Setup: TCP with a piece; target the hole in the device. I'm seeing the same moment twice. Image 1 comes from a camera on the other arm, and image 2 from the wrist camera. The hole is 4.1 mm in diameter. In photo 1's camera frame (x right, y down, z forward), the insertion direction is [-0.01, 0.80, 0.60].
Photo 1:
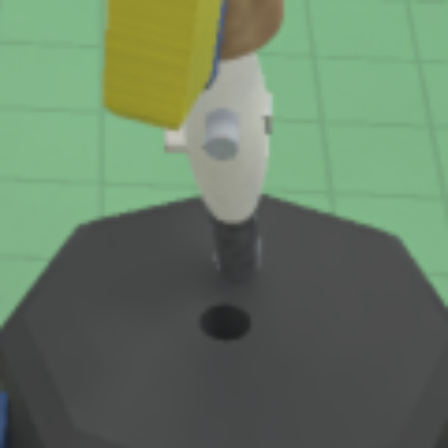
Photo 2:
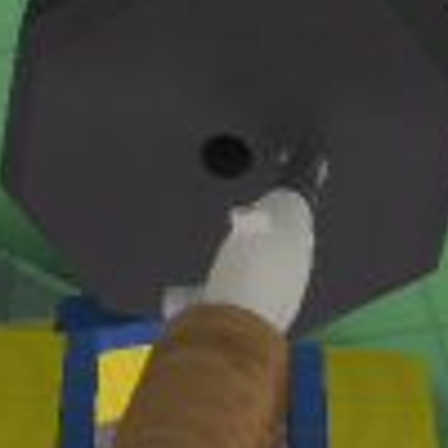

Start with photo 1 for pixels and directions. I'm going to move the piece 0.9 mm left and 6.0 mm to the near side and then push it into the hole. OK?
Not yet. Tilt the piece's rear end 5° right and 7° to the far side, pivoting on its leading end. Then make that move, and guide it straight in.

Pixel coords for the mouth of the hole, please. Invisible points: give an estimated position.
(225, 322)

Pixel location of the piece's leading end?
(238, 268)

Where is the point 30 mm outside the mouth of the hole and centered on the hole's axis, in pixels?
(239, 8)

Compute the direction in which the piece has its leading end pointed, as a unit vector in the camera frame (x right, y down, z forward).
[0.09, 0.73, 0.68]

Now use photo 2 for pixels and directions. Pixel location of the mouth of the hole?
(226, 157)

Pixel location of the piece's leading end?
(305, 160)

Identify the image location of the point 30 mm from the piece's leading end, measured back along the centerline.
(215, 389)

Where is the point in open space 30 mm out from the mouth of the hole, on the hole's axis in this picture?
(182, 415)

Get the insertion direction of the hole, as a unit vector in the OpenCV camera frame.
[0.16, -0.49, 0.86]

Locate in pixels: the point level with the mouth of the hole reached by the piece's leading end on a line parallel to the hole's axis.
(305, 157)

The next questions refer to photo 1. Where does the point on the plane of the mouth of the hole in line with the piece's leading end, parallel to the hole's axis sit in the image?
(238, 271)
